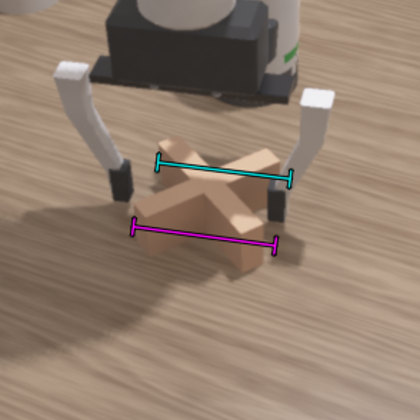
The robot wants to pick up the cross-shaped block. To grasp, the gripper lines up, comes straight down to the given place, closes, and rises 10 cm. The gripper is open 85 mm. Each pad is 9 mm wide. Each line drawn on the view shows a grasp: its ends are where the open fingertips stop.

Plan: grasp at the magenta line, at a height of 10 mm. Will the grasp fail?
No
